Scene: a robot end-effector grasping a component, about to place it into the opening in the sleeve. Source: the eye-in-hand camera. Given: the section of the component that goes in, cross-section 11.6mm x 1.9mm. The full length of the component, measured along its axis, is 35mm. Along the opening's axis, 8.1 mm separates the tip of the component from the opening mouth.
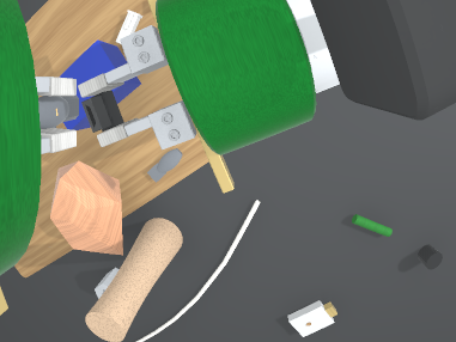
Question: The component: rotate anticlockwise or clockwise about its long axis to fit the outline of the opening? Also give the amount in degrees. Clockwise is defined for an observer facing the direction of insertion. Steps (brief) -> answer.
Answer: Across its leading end, its midline runs from [77, 95] to [77, 118]
Matched to the opening, that would run from [73, 96] to [81, 117]
So it's rolled about 24° clockwise
So: 24° anticlockwise
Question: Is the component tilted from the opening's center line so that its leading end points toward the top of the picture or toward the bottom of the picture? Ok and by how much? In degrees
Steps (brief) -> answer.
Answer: Leading end at [77, 106]
20 mm back along its center line: [52, 110]
If it were straight, that would be at [52, 113]
The difference has a component of 1.8 px toward the top of the picture
At about 2.51 px/mm, that's 1.8 / 2.51 = 0.7 mm
Its back end leans asin(0.7 / 20) = 2° that way, so its leading end points toward the bottom of the picture
So: 2° down
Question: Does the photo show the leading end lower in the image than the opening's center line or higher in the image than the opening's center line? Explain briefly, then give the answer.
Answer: Leading end at [77, 106], opening at [91, 115]
Gap along the axis ≈ 8.1 mm
Pushed straight in, it lands at [86, 104]
Its miss has a component of 12.2 px toward the top of the picture
Scale that way ≈ 2.07 px/mm
Offset = 12.2 / 2.07 = 5.9 mm
So: Higher
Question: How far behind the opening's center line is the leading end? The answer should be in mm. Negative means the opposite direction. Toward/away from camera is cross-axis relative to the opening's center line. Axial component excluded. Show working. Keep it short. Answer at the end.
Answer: Leading end at [77, 106], opening at [91, 115]
Gap along the axis ≈ 8.1 mm
Pushed straight in, it lands at [86, 104]
Its miss has a component of 2.3 px away from the viewer
Scale that way ≈ 1.68 px/mm
Offset = 2.3 / 1.68 = 1.4 mm
So: 1.4
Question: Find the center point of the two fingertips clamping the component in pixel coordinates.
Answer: [53, 111]
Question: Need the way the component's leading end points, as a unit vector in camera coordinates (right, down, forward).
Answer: [-0.04, -0.06, 1.00]
